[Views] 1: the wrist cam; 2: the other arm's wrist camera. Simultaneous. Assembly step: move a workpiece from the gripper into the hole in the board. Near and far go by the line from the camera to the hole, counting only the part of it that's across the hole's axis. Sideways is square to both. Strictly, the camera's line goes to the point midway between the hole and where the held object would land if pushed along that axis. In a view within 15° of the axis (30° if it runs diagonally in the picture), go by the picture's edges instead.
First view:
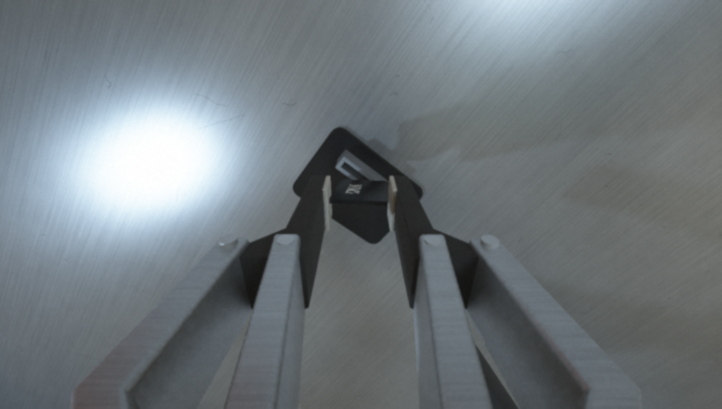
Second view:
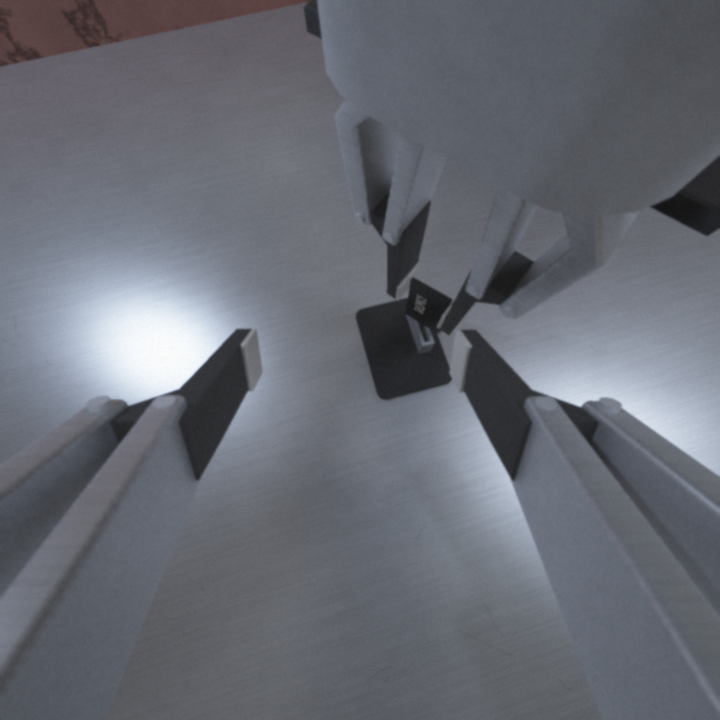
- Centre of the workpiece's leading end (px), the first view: [365, 181]
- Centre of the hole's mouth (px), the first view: [362, 179]
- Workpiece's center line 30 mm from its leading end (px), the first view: [358, 201]
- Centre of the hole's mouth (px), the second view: [420, 322]
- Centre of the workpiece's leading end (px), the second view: [423, 323]
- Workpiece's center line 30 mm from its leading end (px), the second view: [430, 291]
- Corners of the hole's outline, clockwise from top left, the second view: [411, 305], [417, 303], [430, 340], [424, 342]
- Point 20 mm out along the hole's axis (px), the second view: [426, 307]
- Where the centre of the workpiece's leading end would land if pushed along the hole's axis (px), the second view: [422, 324]
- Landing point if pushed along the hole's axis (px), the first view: [365, 180]

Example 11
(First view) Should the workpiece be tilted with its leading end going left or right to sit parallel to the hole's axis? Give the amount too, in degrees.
Left, 5°

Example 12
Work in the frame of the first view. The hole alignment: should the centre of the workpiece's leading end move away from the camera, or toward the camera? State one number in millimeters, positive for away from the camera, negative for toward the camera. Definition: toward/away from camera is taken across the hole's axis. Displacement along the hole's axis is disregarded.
-1

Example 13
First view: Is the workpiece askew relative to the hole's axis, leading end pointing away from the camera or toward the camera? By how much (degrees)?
Away, 6°

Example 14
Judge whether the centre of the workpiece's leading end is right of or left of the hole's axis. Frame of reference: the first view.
Right

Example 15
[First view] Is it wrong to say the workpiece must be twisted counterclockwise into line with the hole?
Yes

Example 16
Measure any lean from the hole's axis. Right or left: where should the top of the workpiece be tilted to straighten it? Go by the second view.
right

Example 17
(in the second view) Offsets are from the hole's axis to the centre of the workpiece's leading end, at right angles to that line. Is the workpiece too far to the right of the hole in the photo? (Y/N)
Y

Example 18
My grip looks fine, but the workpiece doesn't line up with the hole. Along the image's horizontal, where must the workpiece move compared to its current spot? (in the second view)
To the left of it.
